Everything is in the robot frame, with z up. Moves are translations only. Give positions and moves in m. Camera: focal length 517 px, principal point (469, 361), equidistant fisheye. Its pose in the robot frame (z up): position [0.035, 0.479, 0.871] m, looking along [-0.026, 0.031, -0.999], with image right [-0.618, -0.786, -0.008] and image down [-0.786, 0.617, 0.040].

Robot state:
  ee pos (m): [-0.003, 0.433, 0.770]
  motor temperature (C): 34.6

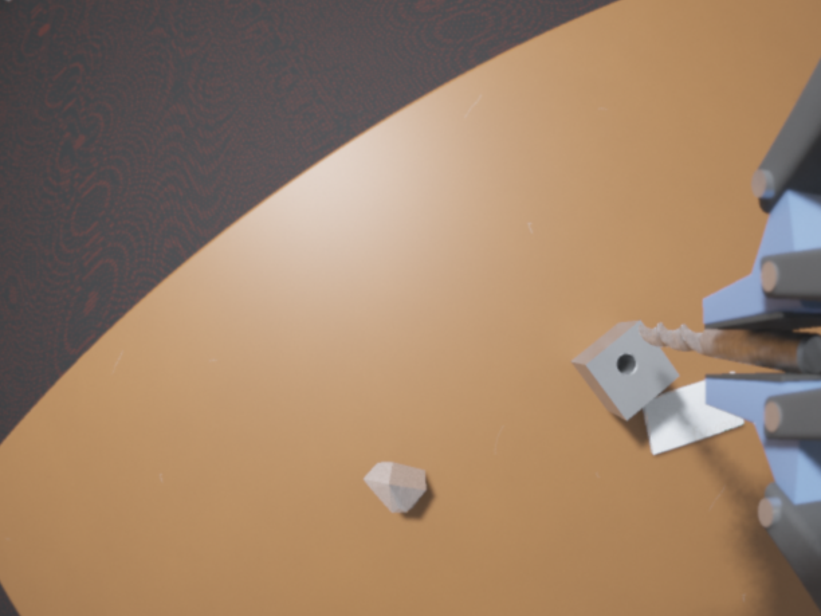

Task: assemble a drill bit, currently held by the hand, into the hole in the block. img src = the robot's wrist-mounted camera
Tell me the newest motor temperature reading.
34.6 C
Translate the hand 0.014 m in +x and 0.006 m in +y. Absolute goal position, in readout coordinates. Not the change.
[0.011, 0.439, 0.770]
